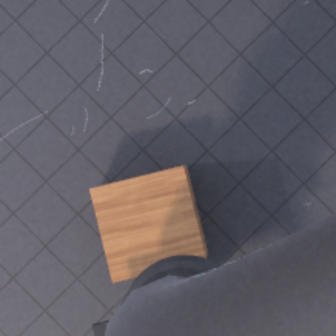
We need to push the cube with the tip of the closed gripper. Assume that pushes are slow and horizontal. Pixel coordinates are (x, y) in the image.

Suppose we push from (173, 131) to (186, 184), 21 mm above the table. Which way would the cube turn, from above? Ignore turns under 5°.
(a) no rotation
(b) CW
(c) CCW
b
